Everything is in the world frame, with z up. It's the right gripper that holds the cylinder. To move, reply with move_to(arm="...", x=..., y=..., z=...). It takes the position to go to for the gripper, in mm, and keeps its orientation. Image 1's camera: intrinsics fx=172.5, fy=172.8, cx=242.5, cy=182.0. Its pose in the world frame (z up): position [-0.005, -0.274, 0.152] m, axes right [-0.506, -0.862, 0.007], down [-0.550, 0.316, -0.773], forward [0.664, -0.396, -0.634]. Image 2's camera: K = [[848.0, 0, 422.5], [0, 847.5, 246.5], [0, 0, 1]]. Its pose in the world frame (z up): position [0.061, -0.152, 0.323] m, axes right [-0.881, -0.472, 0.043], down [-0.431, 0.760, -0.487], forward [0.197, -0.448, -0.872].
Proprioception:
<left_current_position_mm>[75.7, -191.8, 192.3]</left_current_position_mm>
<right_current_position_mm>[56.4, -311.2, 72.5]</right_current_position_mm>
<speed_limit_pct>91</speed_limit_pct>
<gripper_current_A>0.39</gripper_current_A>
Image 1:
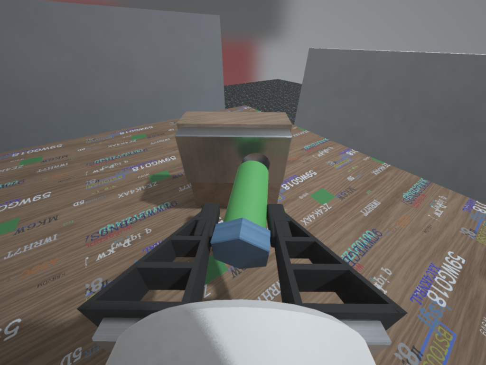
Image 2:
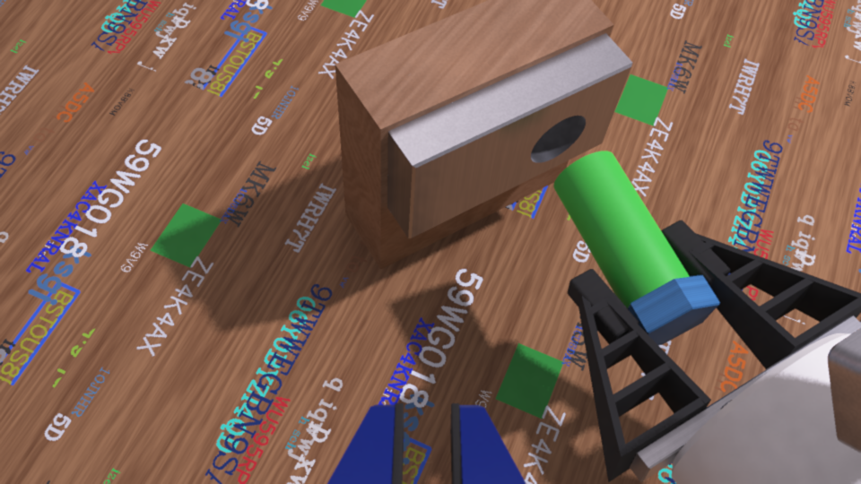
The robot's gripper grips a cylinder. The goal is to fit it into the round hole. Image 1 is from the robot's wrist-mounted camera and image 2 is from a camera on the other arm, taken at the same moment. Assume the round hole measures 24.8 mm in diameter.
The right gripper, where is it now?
[56.4, -311.2, 72.5]

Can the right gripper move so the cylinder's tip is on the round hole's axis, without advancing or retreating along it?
move_to(arm="right", x=54.7, y=-314.0, z=67.6)
